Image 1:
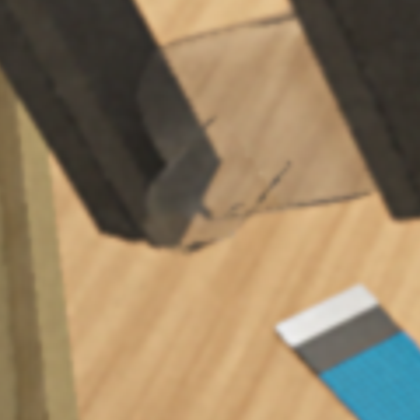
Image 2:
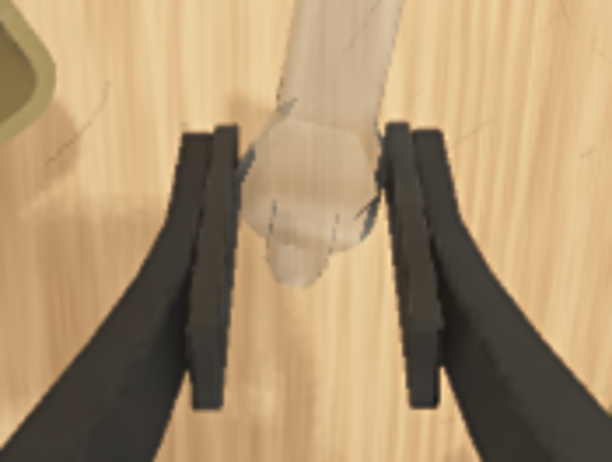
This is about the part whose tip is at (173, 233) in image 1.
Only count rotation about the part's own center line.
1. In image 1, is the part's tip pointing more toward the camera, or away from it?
toward

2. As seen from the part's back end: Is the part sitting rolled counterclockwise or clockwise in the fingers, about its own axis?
clockwise
